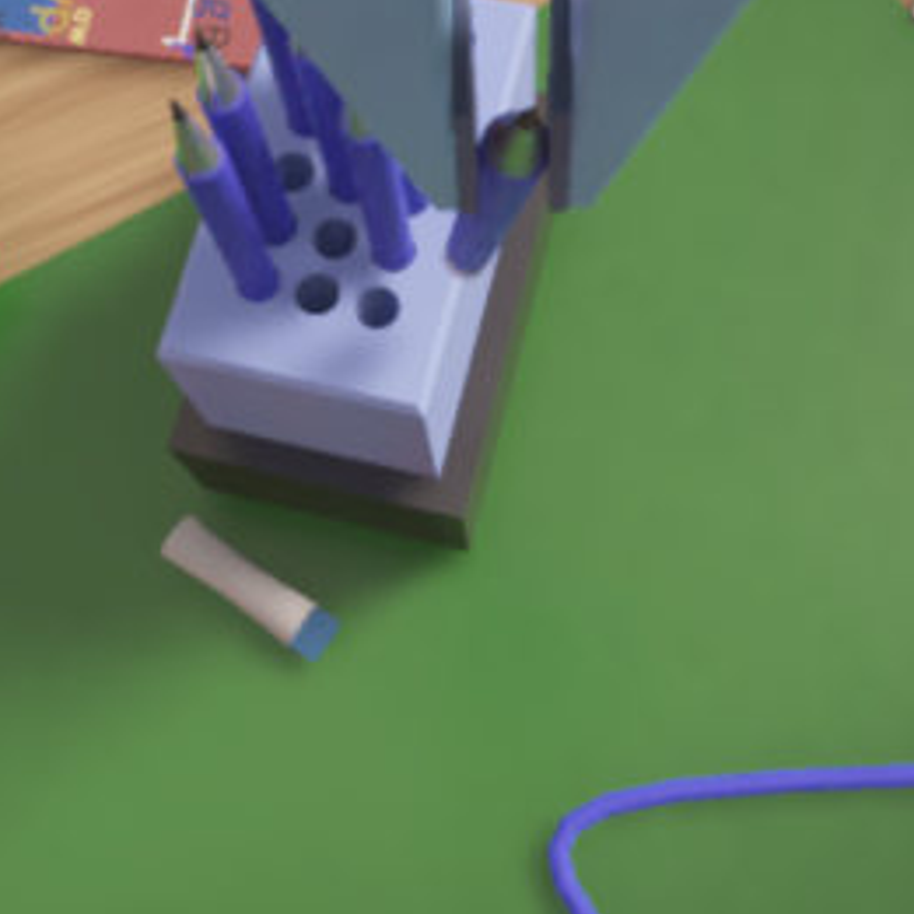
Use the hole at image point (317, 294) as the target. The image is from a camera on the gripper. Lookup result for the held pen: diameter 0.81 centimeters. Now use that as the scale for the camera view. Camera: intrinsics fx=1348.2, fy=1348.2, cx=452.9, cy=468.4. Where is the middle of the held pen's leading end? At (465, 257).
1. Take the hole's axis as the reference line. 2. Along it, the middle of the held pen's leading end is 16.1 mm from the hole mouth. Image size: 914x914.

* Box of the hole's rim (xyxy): [294, 273, 340, 315]
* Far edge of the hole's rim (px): (313, 273)
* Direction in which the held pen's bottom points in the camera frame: [-0.05, -0.02, 1.00]
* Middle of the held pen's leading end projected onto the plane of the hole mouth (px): (468, 292)
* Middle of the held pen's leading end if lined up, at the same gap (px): (304, 259)
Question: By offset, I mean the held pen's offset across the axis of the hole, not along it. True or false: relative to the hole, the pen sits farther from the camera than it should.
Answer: False
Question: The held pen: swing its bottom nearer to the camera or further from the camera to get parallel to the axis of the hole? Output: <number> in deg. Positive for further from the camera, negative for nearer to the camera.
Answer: -18
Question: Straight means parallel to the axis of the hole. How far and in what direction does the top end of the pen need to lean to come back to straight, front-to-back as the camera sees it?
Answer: 18° away from the camera
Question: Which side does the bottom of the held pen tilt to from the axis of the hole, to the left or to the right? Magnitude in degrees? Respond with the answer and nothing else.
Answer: 2° left
